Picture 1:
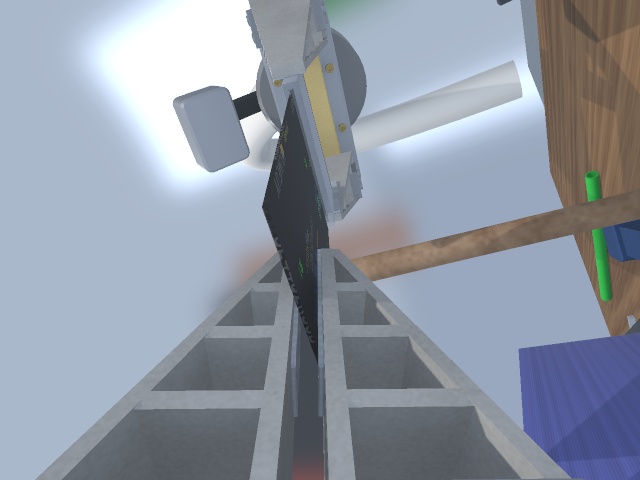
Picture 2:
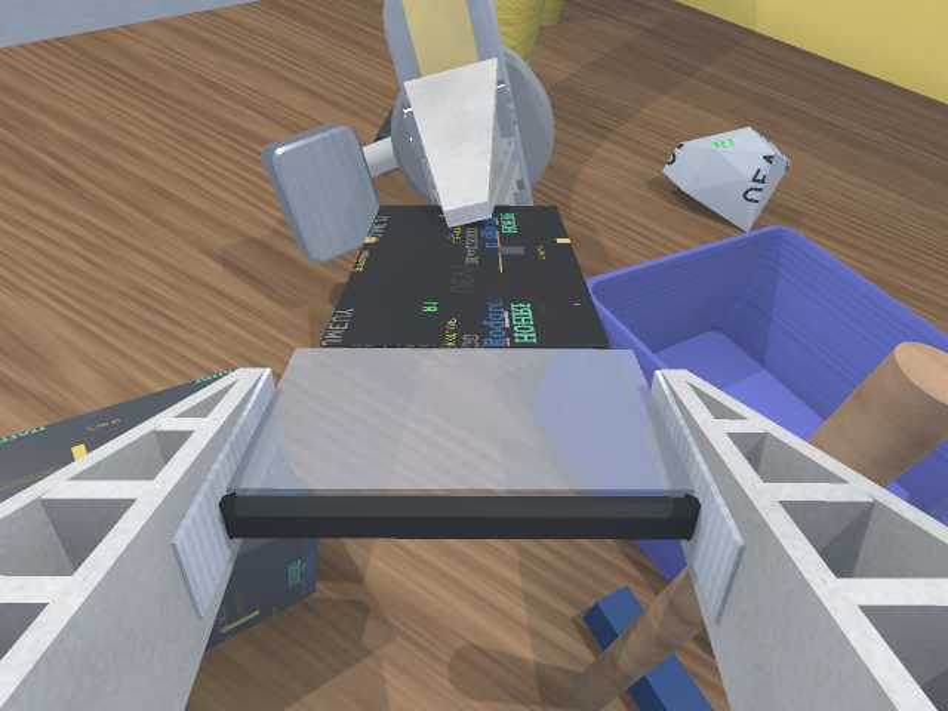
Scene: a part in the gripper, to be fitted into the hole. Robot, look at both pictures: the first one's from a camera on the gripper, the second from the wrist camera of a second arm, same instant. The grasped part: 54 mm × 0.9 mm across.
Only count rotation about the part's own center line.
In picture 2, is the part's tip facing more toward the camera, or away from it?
Toward
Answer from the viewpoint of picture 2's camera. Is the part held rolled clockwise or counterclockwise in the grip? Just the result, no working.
Clockwise
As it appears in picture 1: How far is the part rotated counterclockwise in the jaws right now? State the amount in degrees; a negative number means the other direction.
14
